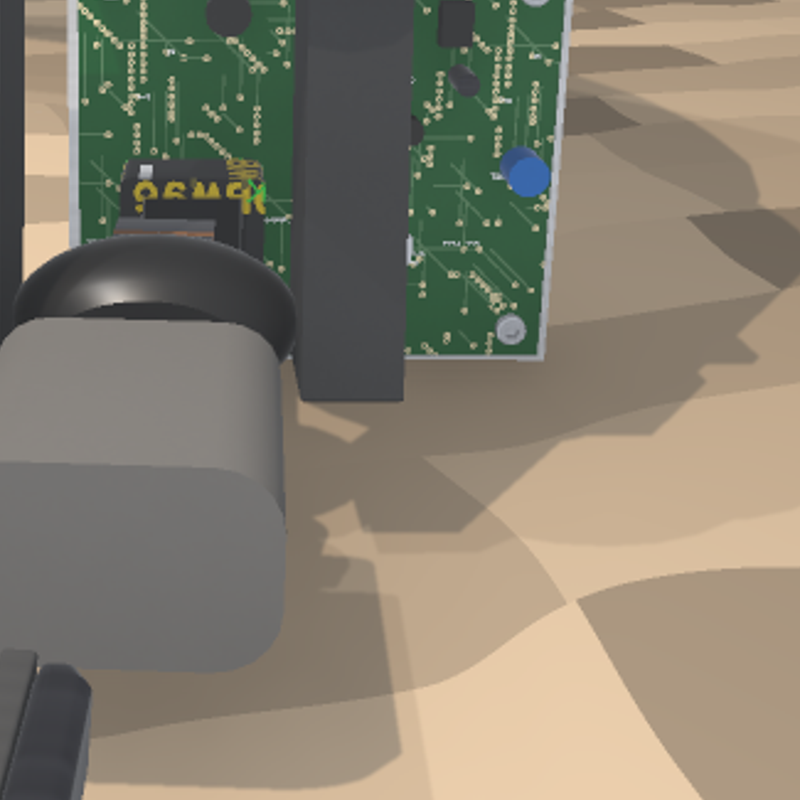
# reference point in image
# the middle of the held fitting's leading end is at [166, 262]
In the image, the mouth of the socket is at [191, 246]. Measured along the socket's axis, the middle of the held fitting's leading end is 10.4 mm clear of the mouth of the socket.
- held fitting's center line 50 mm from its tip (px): [125, 463]
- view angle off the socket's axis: 24 deg
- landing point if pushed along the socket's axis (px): [168, 234]
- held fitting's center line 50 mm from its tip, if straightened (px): [151, 464]
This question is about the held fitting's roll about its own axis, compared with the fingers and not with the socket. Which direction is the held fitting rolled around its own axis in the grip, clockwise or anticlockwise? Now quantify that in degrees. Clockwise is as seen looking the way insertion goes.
0 deg
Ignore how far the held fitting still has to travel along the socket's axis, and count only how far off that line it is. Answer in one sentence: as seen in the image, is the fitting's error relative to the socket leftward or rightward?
Its error is leftward.
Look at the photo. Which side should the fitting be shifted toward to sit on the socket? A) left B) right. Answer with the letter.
B
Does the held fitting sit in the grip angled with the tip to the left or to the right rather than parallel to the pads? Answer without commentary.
right
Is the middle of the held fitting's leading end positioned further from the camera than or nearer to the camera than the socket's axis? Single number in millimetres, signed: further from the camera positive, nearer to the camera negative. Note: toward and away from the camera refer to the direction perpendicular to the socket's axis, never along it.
-2.0
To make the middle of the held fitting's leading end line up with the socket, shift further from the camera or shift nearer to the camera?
further
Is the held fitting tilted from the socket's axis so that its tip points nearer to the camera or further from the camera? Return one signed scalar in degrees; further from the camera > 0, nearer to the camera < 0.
0
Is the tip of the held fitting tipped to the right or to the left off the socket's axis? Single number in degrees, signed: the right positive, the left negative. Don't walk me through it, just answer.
3
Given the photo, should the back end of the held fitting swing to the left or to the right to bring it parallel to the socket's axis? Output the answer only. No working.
right
